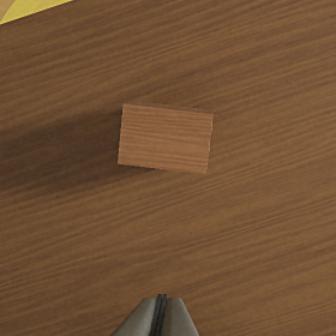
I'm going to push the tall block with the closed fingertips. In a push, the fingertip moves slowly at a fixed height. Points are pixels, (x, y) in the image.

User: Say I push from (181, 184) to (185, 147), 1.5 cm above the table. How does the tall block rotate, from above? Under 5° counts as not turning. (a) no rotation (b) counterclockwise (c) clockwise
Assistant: b

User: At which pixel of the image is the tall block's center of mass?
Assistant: (171, 133)
